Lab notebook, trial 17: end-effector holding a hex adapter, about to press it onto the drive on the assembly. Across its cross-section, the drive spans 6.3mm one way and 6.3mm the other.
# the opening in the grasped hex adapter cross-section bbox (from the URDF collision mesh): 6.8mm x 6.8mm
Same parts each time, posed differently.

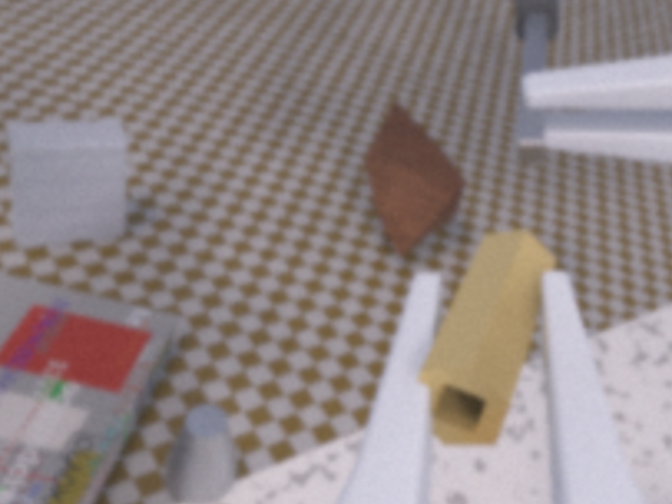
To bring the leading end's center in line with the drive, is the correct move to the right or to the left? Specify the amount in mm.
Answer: Right, 1.9 mm

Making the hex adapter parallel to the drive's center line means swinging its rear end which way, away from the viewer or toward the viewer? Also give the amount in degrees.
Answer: Away, 6 deg

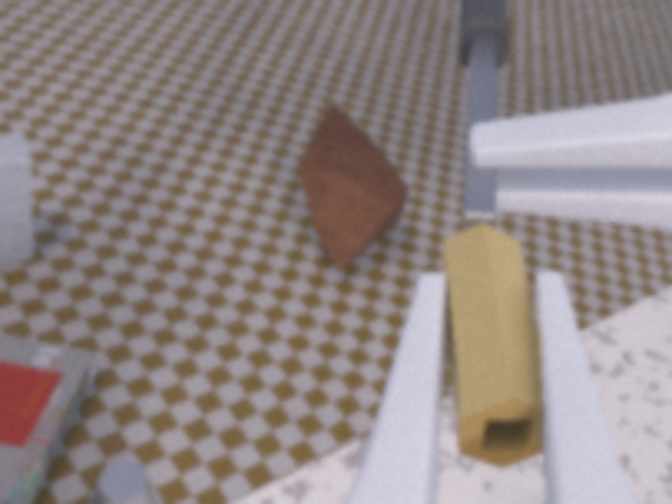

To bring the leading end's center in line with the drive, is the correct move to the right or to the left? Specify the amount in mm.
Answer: 0.0 mm

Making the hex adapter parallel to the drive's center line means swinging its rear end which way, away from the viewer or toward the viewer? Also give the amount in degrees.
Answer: Toward, 1 deg

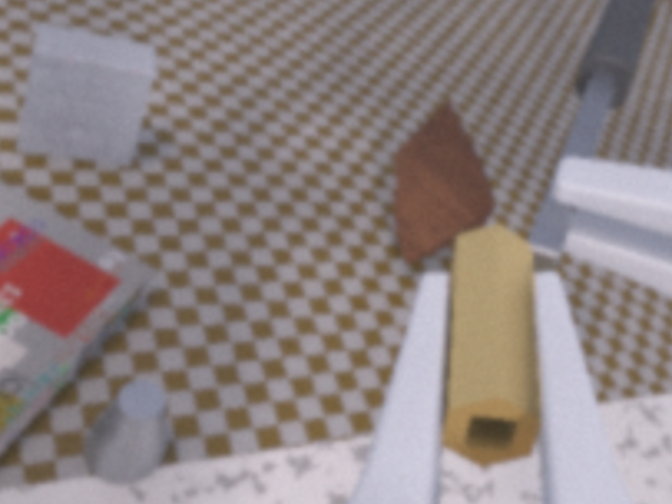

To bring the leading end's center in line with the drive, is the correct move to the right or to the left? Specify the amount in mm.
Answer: Right, 8.4 mm

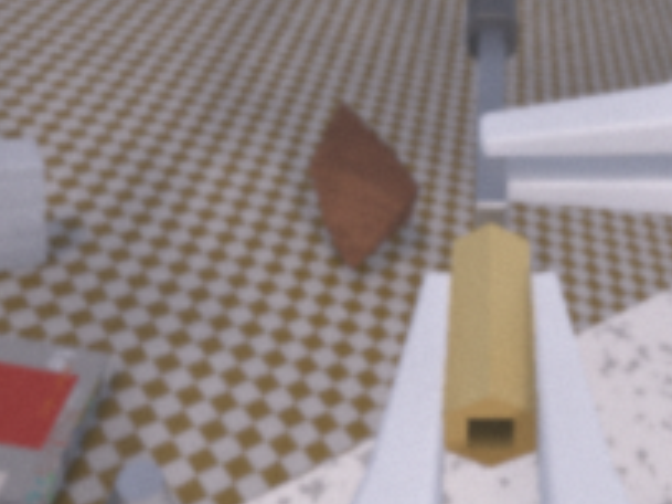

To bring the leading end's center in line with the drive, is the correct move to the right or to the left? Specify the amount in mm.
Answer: 0.0 mm

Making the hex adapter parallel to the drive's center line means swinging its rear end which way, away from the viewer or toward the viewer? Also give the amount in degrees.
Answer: 0 deg

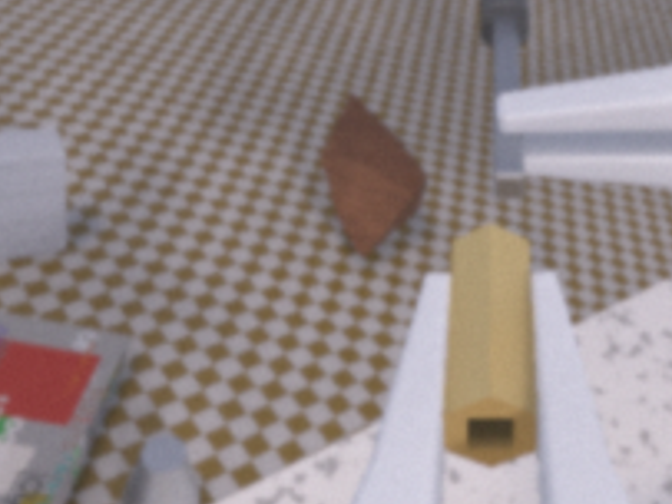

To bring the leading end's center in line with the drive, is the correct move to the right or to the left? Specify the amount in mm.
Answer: Right, 3.6 mm

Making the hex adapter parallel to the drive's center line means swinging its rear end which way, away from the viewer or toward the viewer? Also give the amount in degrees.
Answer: 0 deg
